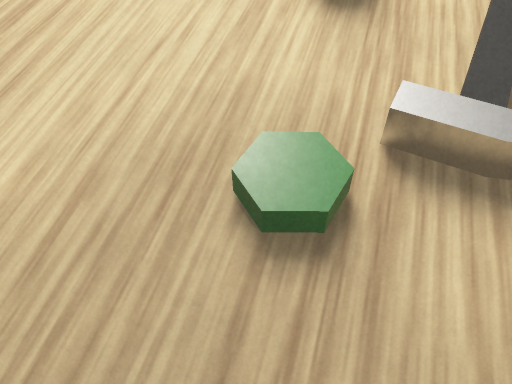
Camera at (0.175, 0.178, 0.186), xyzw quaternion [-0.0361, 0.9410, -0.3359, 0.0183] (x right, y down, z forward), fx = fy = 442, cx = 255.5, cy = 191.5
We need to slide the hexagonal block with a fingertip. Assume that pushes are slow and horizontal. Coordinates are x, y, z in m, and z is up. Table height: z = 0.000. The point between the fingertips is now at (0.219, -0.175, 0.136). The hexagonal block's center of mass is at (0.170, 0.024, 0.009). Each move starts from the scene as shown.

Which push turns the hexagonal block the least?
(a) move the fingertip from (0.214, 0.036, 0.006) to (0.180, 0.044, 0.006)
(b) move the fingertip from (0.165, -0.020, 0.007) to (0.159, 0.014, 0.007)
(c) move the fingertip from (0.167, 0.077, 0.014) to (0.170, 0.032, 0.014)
(c)

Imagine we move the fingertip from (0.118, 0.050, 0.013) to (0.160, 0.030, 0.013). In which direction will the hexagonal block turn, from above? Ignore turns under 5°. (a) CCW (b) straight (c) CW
b

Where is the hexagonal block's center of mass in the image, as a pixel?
(291, 179)
